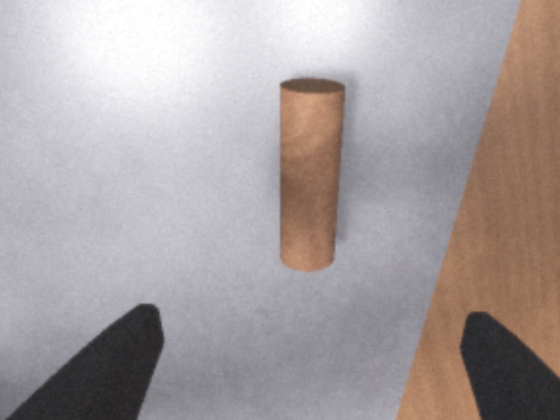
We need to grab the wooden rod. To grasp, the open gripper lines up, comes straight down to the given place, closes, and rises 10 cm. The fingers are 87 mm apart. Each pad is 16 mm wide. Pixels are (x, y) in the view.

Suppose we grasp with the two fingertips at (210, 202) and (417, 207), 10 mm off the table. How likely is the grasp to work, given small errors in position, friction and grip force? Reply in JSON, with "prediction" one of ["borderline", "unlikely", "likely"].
{"prediction": "likely"}
